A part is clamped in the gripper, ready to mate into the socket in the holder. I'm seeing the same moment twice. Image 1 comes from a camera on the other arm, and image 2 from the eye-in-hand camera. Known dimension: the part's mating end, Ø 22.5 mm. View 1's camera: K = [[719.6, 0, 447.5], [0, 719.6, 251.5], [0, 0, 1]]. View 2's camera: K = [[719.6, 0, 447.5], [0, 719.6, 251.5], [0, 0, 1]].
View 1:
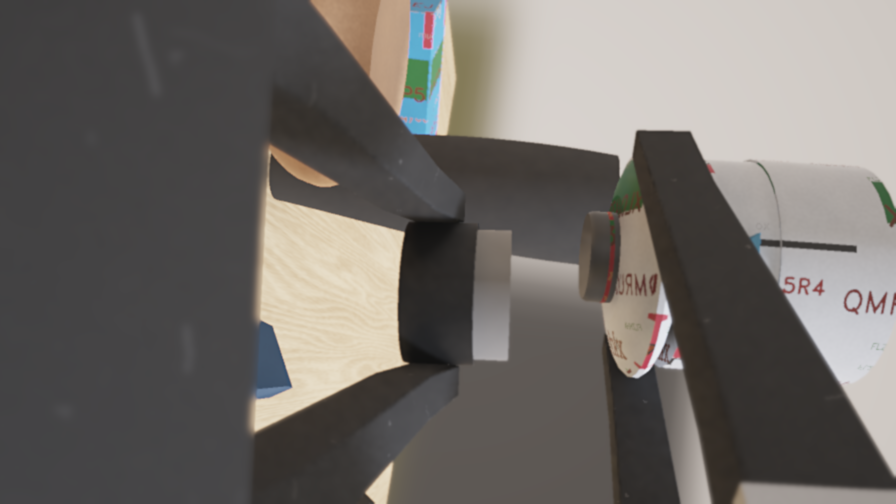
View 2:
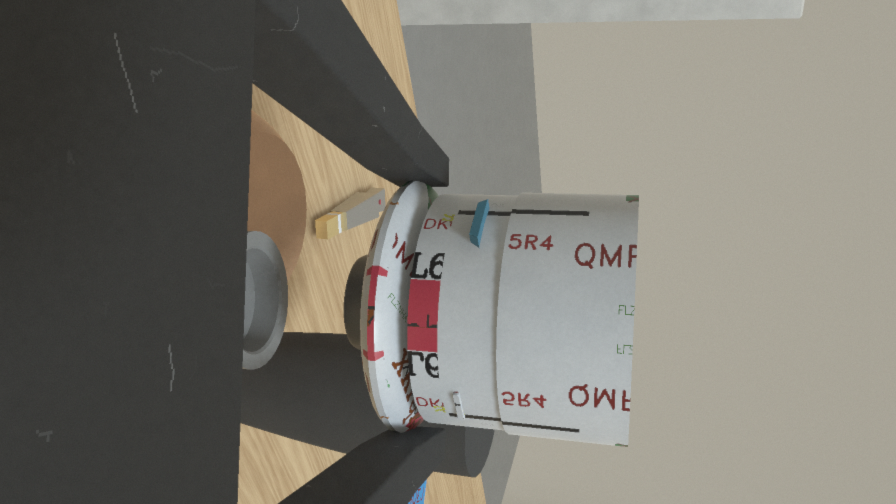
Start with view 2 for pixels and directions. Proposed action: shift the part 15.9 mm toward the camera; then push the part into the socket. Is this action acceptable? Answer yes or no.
No. Swing the part's rear end 3° up in the image, pivoting on its tip. Then make that move, and push it straight in.
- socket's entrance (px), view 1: (509, 295)
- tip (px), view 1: (584, 255)
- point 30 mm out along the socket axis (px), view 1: (639, 300)
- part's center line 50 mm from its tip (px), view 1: (789, 271)
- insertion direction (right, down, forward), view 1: [-1.00, -0.03, 0.08]
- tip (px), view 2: (361, 301)
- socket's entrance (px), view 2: (257, 299)
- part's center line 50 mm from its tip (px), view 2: (575, 315)
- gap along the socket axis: 18.4 mm
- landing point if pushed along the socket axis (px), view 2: (289, 300)
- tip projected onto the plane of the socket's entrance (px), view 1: (510, 253)
